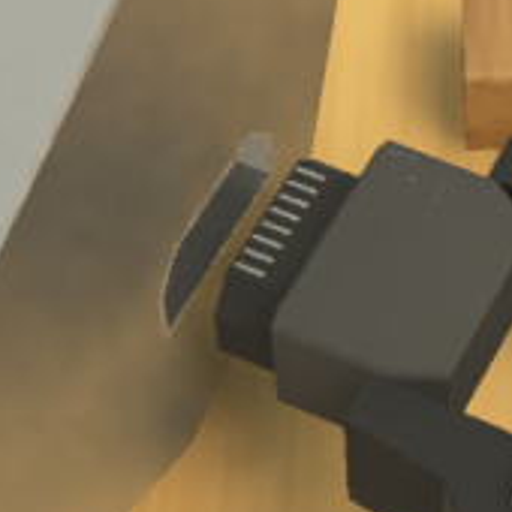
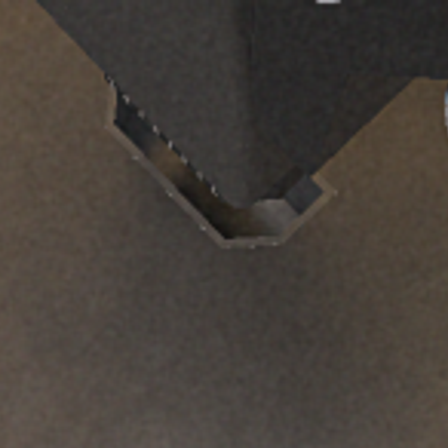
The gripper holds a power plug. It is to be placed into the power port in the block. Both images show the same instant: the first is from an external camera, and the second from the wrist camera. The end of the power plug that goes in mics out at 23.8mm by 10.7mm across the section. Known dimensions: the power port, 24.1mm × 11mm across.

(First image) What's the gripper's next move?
It's lined up and straight, so push it straight in.
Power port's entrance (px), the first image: (216, 222)
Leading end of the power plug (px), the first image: (264, 241)
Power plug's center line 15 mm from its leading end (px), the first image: (385, 290)
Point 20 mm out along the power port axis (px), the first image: (376, 287)
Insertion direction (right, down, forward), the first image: [-0.90, -0.34, 0.25]
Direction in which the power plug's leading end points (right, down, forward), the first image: [-0.90, -0.34, 0.25]
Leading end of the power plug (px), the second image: (203, 105)
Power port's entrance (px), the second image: (207, 145)
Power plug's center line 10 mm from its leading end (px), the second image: (197, 25)
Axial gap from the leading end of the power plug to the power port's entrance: 6.1 mm
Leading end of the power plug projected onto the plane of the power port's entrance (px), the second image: (206, 146)
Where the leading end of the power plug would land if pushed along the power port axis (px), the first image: (216, 222)
